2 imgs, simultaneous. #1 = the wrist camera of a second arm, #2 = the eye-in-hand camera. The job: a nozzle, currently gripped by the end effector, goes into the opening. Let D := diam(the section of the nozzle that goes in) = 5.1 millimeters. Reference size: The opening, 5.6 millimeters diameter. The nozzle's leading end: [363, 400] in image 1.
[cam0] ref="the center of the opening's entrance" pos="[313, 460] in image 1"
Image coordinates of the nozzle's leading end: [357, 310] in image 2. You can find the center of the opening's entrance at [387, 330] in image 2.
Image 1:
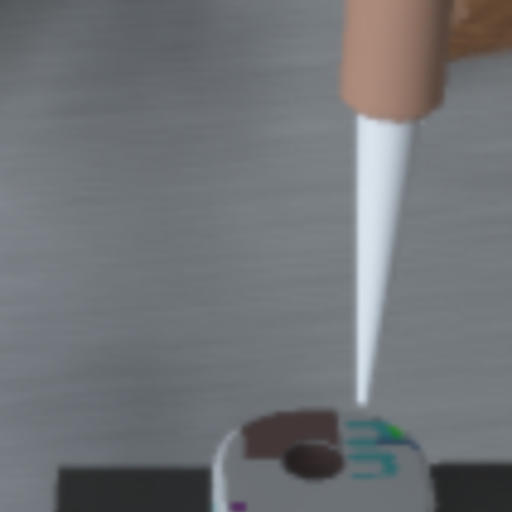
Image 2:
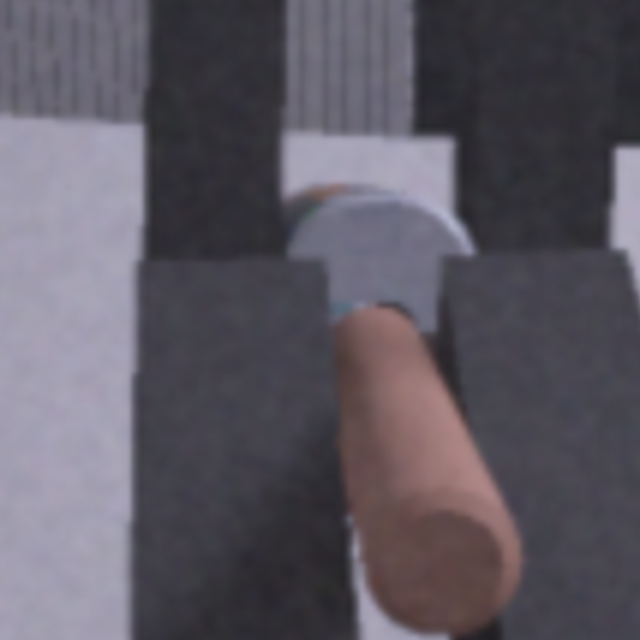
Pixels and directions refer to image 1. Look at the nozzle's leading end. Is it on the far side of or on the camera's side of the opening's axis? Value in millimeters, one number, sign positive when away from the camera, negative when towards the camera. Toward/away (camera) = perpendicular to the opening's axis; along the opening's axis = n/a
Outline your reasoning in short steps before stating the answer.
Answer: Tip at [363, 400], opening at [313, 460]
Gap along the axis ≈ 8.3 mm
Pushed straight in, it lands at [357, 477]
Its miss has a component of 14.5 px towards the camera
Scale that way ≈ 7.21 px/mm
Offset = 14.5 / 7.21 = 2.0 mm
Answer: -2.0
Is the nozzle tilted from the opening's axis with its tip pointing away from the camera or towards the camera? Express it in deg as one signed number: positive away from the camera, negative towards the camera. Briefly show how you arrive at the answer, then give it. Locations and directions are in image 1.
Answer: If it were straight, the nozzle would be seen about 53° from end-on
It's seen about 57° from end-on
Its rear end leans 57 - 53 = 4° away from the camera, so its tip points towards the camera
Answer: -4
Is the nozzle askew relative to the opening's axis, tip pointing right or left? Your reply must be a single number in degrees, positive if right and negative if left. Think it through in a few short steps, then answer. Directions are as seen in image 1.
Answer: Tip at [363, 400]
30 mm back along its center line: [394, 71]
If it were straight, that would be at [384, 81]
The difference has a component of 9.1 px right
At about 13.26 px/mm, that's 9.1 / 13.26 = 0.7 mm
Its rear end leans asin(0.7 / 30) = 1° that way, so its tip points left
Answer: -1
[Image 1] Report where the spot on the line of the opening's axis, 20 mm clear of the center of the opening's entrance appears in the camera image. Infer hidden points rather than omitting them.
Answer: [324, 268]
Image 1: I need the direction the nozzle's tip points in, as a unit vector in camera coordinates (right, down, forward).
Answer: [-0.03, 0.92, 0.38]
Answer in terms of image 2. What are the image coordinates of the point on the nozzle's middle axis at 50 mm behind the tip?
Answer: [387, 399]
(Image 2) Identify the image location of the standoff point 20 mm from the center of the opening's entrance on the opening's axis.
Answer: [407, 348]
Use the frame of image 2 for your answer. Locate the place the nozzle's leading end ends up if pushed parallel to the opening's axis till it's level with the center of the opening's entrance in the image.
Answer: [350, 304]
